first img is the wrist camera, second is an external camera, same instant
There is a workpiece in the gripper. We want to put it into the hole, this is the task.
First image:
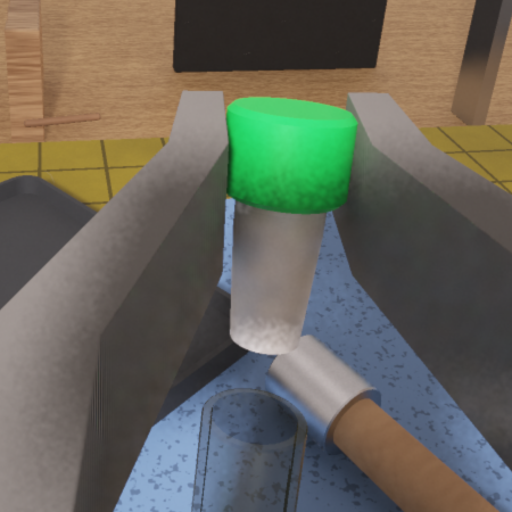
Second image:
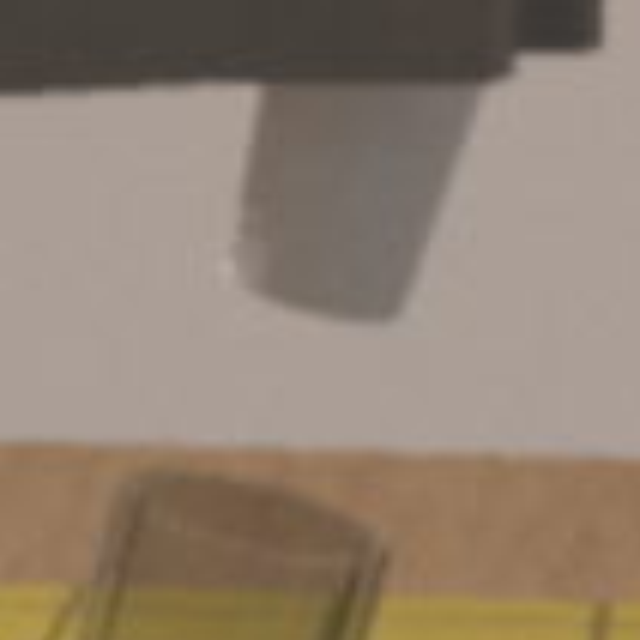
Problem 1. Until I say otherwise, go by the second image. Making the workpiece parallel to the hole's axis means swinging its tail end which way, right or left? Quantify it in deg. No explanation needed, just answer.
0 degrees
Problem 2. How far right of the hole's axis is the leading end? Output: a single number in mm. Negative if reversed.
0
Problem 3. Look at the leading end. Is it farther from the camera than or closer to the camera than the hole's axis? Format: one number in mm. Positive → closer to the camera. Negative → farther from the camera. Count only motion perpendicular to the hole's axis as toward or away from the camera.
0
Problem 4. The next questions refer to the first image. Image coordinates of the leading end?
(264, 336)
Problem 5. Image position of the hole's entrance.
(254, 416)
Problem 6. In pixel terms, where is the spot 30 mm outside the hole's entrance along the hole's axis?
(274, 255)
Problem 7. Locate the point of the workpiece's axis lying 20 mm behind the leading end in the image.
(278, 225)
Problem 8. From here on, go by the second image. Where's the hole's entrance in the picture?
(254, 515)
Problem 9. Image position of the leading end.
(313, 292)
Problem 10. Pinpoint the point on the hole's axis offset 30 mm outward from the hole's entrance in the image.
(373, 75)
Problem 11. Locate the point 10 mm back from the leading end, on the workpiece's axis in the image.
(354, 144)
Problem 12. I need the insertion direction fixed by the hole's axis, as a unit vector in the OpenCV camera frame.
[-0.20, 0.89, 0.41]
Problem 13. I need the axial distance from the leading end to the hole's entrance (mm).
15
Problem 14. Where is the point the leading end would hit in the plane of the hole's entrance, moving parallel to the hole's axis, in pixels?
(253, 515)
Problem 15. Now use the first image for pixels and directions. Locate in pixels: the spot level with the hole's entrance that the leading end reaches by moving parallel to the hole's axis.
(254, 417)
